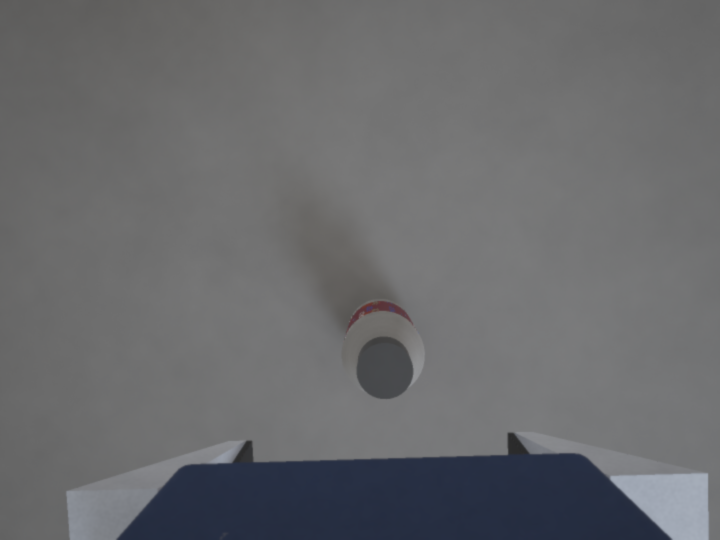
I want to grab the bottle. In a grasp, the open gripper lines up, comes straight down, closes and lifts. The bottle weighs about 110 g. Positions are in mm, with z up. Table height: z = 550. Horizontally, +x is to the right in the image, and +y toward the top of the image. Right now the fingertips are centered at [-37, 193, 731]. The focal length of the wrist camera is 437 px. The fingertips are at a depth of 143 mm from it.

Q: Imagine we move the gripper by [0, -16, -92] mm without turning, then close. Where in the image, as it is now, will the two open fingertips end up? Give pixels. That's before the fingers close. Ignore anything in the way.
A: [300, 402] and [454, 397]

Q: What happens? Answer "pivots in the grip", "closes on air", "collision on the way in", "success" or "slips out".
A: slips out
